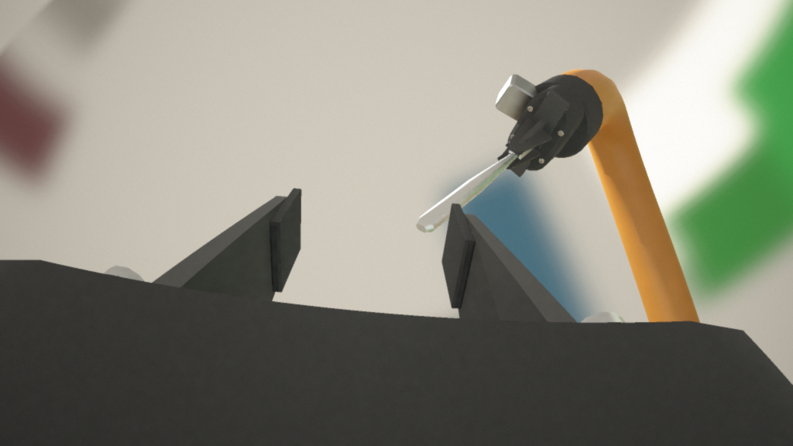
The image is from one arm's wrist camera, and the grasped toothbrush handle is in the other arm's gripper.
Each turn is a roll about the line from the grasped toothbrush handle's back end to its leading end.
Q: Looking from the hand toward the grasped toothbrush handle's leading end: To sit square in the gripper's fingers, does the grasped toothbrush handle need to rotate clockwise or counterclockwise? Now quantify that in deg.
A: counterclockwise, 23 degrees
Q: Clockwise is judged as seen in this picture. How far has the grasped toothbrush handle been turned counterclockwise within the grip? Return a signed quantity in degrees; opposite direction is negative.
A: +23
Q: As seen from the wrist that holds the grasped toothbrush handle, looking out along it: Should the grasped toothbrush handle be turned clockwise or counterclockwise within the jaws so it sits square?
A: counterclockwise
